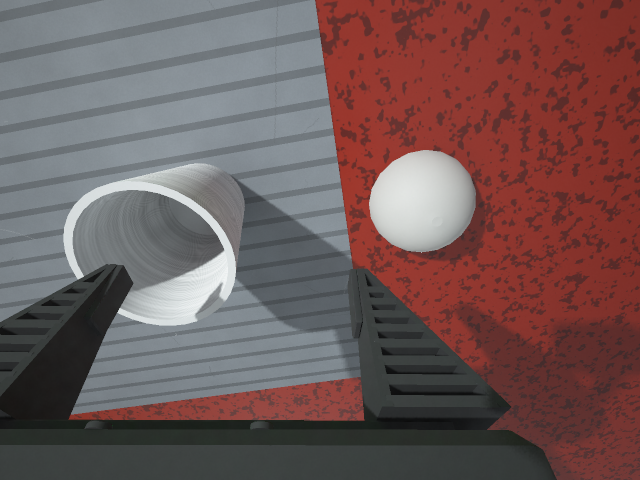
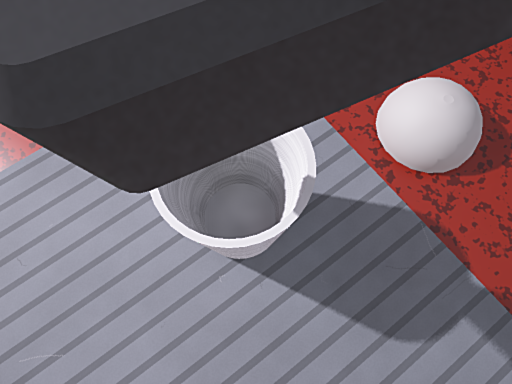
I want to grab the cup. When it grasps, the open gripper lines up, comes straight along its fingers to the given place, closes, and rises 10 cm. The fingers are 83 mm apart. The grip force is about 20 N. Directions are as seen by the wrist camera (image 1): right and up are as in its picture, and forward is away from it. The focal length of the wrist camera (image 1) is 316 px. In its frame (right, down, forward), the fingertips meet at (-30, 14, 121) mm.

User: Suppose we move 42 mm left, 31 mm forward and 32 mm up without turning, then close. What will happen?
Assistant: It's held firmly, and lifts cleanly.
